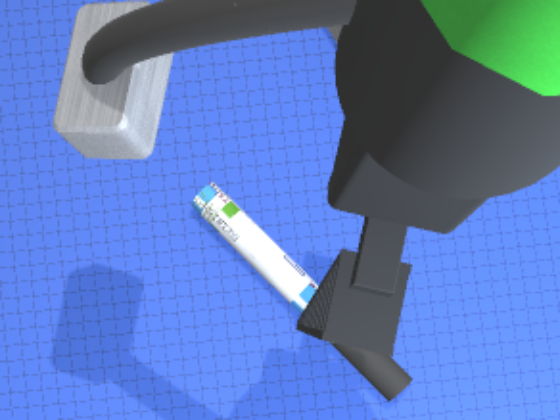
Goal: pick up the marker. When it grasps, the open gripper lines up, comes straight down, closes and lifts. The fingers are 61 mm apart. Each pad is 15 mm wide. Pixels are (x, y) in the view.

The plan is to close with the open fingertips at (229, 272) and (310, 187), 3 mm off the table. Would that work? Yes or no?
Yes
